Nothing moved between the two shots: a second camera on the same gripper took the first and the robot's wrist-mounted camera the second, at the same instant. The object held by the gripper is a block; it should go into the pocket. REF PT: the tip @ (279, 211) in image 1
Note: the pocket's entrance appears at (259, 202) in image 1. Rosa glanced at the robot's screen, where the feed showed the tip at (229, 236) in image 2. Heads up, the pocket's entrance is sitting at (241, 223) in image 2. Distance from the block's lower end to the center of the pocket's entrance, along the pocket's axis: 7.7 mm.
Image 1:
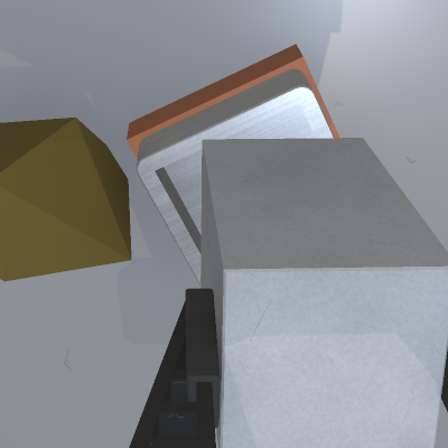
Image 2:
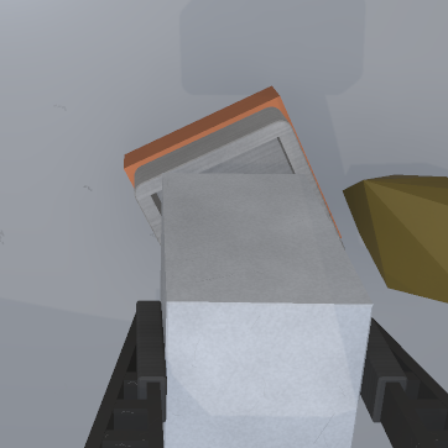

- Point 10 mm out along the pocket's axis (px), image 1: (262, 218)
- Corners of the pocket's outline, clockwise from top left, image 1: (154, 170), (299, 104), (360, 233), (222, 293)
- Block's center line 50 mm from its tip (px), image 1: (311, 304)
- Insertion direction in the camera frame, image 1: [0.00, -0.36, 0.93]
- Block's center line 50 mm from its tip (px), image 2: (249, 325)
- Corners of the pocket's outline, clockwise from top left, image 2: (150, 195), (278, 136), (330, 251), (207, 303)
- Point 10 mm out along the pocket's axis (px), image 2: (245, 236)
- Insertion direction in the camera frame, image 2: [0.00, -0.35, 0.94]
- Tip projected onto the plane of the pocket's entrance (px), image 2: (226, 226)
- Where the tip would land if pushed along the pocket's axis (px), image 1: (275, 200)
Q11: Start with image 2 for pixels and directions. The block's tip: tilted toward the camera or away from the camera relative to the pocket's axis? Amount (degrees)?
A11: Toward, 1 degree
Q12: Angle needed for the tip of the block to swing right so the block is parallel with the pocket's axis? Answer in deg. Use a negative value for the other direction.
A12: -2
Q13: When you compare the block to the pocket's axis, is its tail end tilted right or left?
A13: Left
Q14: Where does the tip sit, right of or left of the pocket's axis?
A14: Left
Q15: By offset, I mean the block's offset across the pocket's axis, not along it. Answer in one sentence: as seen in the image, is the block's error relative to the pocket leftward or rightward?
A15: Its error is leftward.
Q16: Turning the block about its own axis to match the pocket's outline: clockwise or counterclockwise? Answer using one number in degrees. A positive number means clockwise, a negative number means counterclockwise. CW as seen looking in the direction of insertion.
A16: -26
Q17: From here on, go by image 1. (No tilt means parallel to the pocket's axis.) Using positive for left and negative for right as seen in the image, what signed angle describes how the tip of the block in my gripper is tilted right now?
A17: 2°
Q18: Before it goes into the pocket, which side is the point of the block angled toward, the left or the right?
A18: It's angled toward the left.
